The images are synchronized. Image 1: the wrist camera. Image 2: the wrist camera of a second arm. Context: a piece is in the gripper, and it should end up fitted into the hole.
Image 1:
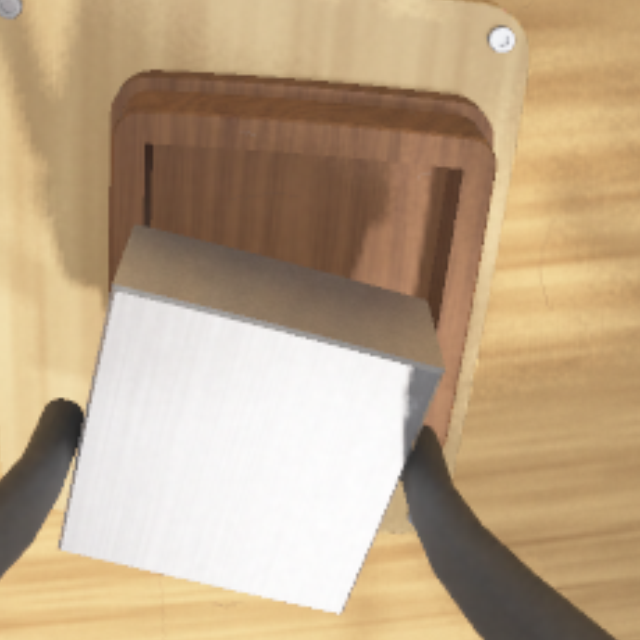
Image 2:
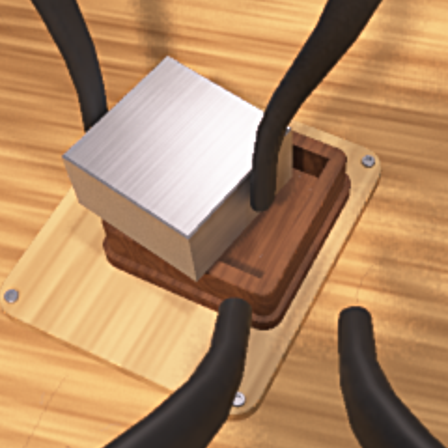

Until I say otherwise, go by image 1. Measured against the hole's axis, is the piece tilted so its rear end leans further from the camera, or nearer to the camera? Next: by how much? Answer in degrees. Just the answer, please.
0°

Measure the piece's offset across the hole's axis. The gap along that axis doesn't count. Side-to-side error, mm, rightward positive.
-7.1 mm

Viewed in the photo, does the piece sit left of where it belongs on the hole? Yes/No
Yes

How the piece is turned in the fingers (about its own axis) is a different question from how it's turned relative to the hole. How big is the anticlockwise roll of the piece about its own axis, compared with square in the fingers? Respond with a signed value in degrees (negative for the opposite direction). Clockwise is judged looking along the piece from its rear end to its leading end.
-11

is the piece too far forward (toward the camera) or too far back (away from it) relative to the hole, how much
too far back, 10.8 mm

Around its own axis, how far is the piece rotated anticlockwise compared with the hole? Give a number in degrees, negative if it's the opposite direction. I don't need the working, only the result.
-11

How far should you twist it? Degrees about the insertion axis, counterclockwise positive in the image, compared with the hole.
+11

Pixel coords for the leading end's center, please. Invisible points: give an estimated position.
(244, 386)

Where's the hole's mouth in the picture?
(292, 297)

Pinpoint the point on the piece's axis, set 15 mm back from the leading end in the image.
(240, 439)

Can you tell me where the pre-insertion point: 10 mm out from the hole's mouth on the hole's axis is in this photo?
(293, 326)

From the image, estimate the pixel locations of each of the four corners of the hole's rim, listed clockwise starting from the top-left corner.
(145, 143), (463, 169), (418, 435), (139, 415)

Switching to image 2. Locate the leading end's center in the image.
(186, 191)

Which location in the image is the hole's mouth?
(226, 188)

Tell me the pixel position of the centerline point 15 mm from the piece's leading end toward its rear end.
(180, 157)

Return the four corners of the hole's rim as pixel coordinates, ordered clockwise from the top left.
(194, 106), (329, 158), (261, 279), (119, 218)

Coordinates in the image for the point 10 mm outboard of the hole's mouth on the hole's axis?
(224, 167)

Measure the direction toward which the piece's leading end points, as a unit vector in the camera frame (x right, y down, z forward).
[0.01, 0.43, 0.90]

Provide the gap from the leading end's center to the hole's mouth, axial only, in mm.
8.9

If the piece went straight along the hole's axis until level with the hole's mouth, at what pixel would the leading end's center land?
(189, 208)

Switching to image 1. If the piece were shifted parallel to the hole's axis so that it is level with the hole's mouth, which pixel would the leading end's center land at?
(246, 358)

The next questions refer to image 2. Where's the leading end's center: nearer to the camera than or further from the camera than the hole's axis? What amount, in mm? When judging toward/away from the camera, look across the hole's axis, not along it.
5.6 mm nearer

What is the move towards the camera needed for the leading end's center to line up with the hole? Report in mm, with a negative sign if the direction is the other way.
-5.6
